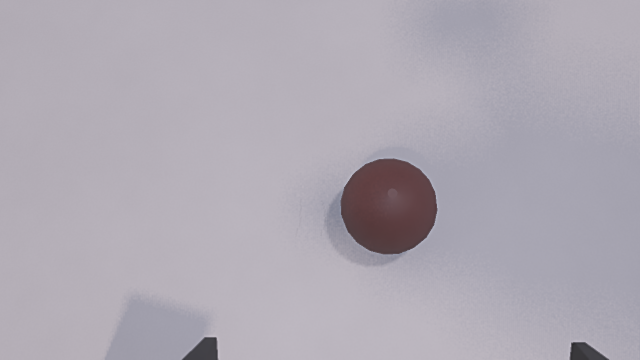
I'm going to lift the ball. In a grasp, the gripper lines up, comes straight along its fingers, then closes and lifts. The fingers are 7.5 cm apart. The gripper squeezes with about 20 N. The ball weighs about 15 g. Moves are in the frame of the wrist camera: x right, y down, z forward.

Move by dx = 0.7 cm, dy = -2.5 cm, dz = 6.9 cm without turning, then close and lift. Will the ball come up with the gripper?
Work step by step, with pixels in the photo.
Open fingertips: (275, 216) and (495, 217)
Their height above the table: 3.6 cm
Way in: clear.
Between the pads: nothing. They close 0.2 cm short of it.
Answer: No
